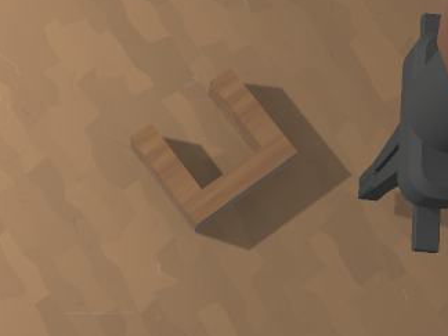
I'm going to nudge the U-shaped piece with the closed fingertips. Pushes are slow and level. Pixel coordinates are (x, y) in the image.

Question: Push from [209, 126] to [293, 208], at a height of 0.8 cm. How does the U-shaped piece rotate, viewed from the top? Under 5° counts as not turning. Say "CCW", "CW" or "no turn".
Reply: CW
